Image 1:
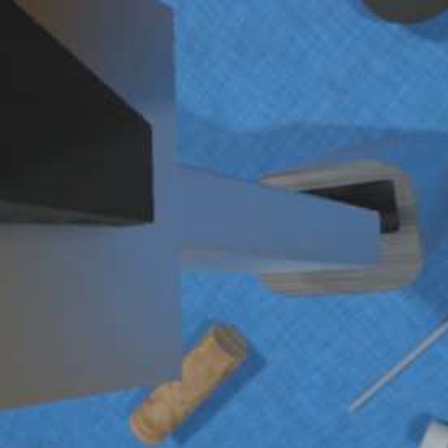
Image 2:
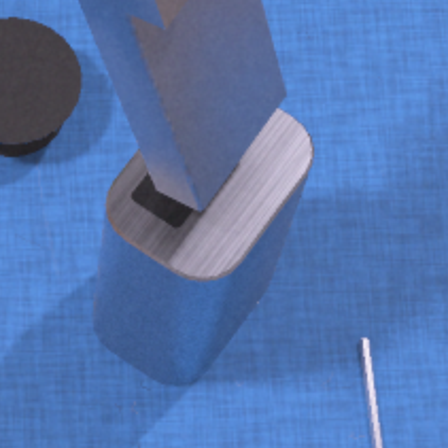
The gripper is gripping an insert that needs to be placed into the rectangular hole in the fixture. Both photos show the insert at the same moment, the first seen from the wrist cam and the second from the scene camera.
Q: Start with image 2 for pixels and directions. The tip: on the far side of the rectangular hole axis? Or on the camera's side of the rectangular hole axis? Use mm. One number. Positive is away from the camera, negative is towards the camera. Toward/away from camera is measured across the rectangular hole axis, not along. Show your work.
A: Image 2: tip at (222, 142), rectangular hole at (196, 157)
Image 1: tip at (315, 244), rectangular hole at (331, 212)
Let g be the gap along the axis, d the offset away from image 2's camera, and s the offset to the right in image 2
s ≈ 5.3 mm
In image 2 it looks 4.7 mm out along the axis: 0.46 g + 0.89 d - 0.01 s = 4.7
In image 1 it looks 7.9 mm out along the axis: 0.39 g - 0.92 d + 0.01 s = 7.9
Solving: g = 14.7 mm, d = -2.3 mm
So: -2.3

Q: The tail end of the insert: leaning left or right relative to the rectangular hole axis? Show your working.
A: Tip at (222, 142)
50 mm back along its center line: (179, 17)
If it were straight, that would be at (248, 35)
The difference has a component of 71.1 px left
At about 4.59 px/mm, that's 71.1 / 4.59 = 15.5 mm
Its tail end leans asin(15.5 / 50) = 18° that way, so its tip points right
So: Left
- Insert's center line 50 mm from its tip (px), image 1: (208, 231)
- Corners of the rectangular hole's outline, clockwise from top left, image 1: (267, 194), (393, 178), (400, 232), (275, 243)
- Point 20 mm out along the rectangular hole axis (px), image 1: (305, 228)
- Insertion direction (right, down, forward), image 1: [0.47, -0.29, 0.83]
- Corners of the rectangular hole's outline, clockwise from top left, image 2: (214, 86), (263, 118), (177, 230), (128, 197)
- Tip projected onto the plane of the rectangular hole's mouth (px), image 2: (215, 170)
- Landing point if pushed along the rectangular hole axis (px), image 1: (334, 232)
